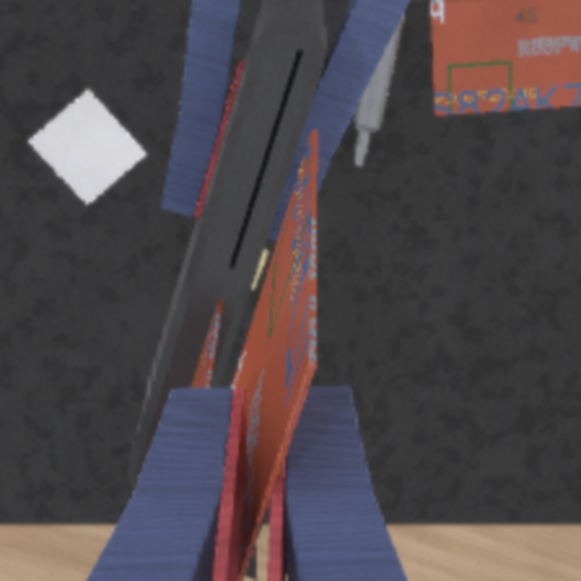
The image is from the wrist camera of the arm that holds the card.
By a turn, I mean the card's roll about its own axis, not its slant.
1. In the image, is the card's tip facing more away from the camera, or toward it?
Away

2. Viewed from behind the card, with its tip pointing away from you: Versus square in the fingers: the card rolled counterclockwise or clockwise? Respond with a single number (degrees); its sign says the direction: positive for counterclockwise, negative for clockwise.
-17
